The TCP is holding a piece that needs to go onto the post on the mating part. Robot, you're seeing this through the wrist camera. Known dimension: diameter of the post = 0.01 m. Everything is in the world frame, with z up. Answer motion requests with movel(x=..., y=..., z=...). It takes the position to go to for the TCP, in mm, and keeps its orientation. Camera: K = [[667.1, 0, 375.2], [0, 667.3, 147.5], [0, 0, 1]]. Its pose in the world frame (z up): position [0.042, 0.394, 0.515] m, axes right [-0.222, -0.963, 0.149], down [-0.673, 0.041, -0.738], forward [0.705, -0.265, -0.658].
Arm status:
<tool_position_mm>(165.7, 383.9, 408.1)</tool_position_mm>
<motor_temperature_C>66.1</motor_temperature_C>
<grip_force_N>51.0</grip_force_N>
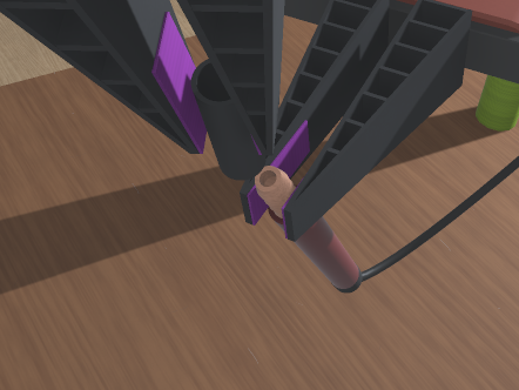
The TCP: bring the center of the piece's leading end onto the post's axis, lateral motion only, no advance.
movel(x=163.6, y=380.7, z=408.6)
